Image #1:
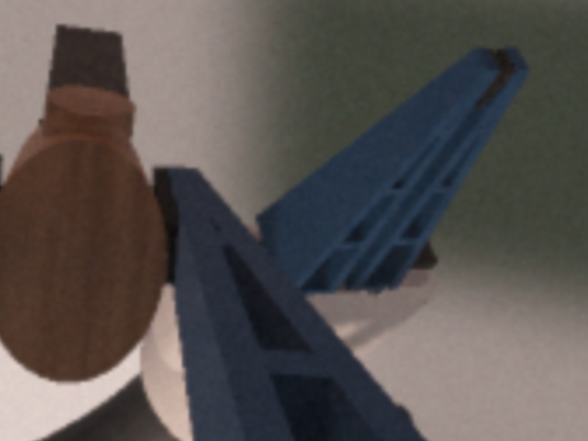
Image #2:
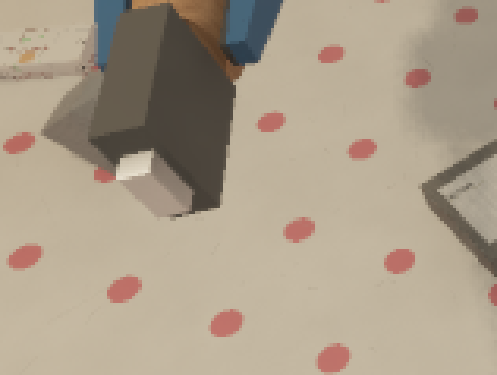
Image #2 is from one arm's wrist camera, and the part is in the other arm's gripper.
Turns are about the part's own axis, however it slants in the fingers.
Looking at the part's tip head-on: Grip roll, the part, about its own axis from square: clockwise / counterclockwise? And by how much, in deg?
counterclockwise, 4°

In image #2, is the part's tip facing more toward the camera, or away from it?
toward

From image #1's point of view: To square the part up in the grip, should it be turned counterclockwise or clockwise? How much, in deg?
counterclockwise, 4°
